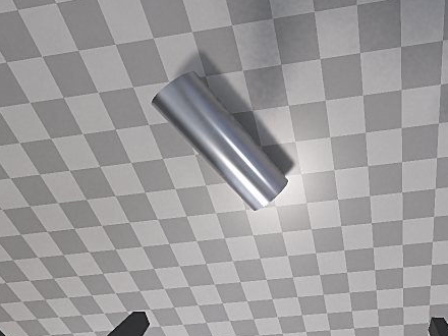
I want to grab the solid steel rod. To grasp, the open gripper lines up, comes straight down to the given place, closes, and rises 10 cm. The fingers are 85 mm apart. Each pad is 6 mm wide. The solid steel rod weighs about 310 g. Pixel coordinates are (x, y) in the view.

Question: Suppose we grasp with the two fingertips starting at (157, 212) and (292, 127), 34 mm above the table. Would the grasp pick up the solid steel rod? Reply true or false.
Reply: false
